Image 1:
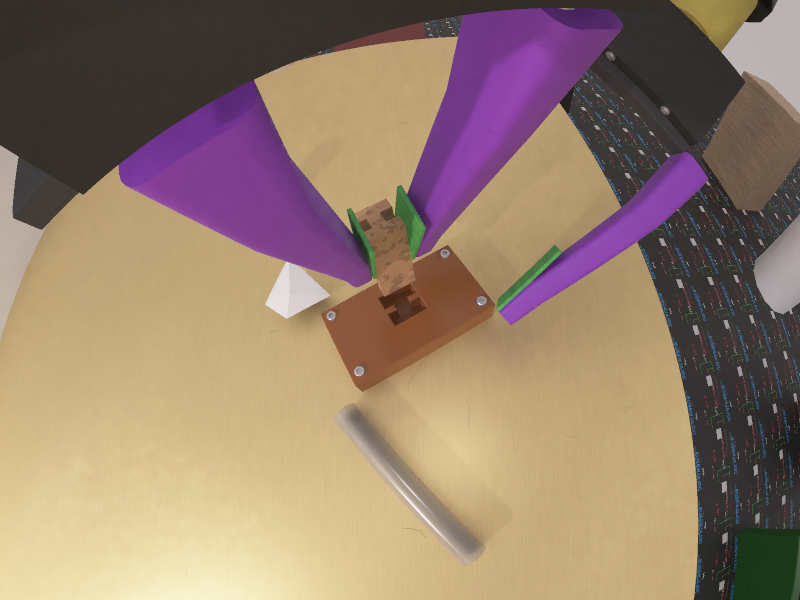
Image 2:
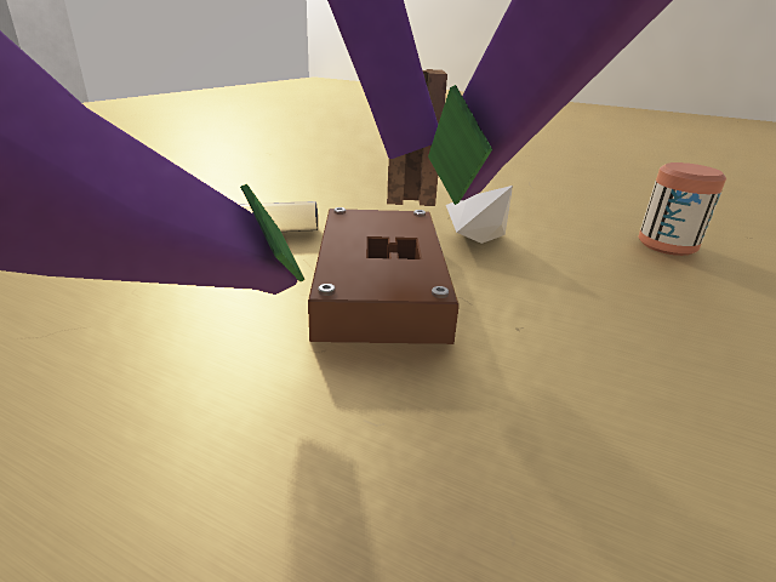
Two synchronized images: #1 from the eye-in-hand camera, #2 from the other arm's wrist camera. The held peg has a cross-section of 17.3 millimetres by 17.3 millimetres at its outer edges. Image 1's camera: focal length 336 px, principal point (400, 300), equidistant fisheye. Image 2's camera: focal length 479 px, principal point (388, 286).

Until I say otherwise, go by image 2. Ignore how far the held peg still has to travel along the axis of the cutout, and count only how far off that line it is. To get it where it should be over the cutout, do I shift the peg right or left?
left
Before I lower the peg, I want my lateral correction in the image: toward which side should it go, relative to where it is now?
The left.
